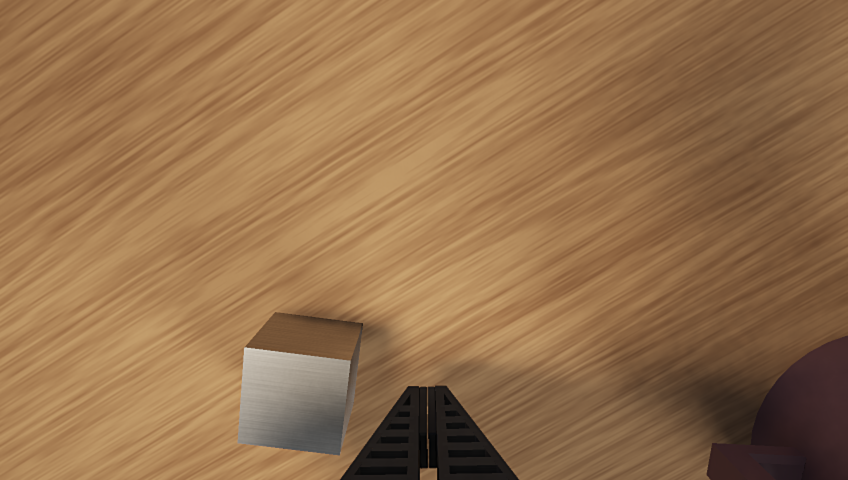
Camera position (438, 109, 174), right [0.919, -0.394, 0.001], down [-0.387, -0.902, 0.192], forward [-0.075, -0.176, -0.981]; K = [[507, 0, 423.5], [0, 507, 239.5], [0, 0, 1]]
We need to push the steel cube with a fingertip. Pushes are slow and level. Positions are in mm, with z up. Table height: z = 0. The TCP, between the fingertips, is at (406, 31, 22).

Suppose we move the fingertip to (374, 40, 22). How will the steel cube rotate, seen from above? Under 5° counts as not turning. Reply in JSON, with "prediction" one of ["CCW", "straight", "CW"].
{"prediction": "CW"}

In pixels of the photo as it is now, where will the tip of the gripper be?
(325, 416)

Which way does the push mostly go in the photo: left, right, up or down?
left

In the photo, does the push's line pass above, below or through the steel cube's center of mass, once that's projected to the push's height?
Below it

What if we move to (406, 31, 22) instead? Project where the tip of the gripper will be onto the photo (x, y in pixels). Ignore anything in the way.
(426, 403)

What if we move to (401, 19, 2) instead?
(426, 408)

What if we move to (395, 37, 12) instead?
(388, 385)
